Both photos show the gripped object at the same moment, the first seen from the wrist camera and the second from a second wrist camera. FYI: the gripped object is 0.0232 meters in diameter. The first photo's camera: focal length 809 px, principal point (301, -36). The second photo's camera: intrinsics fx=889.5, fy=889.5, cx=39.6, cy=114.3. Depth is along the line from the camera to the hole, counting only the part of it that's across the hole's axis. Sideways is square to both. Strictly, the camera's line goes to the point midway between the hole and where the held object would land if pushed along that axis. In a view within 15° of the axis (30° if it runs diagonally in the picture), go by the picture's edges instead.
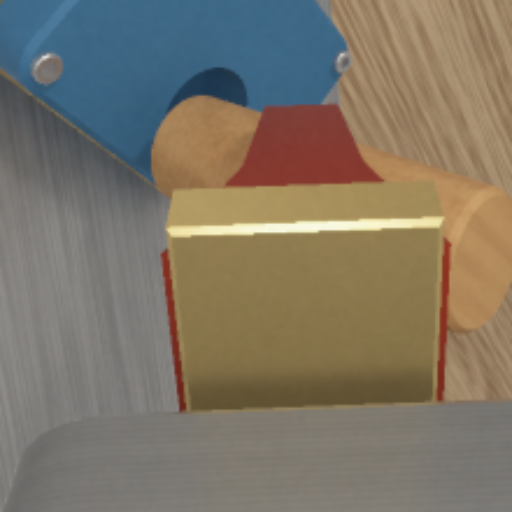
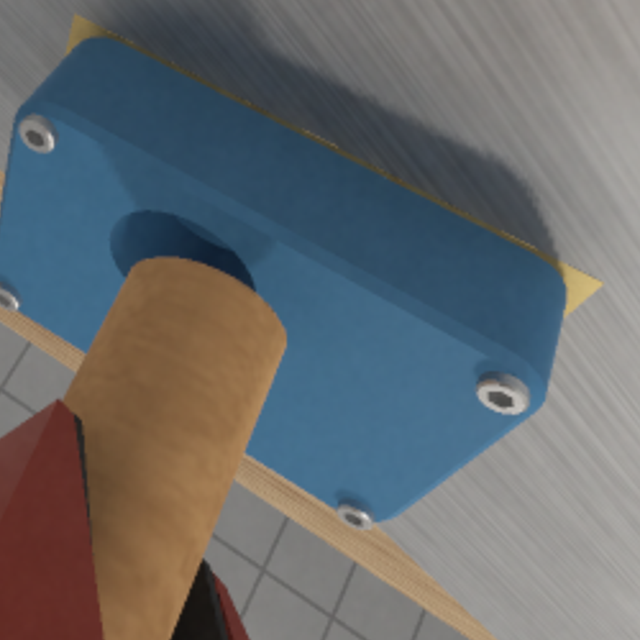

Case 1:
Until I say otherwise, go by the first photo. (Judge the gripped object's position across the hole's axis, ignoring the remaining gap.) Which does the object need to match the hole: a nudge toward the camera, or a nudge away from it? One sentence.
It needs a nudge away from the camera.
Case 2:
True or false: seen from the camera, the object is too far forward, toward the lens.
True
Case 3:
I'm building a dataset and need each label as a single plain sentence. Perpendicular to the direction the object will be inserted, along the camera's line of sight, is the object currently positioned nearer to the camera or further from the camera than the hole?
It is positioned nearer to the camera.
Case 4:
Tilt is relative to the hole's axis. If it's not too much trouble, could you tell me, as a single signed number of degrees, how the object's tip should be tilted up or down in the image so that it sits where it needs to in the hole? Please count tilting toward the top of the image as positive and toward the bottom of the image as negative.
+9°
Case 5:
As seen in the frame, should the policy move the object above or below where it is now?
Above
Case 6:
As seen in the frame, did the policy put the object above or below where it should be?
Below
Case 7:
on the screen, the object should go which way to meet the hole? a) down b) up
b
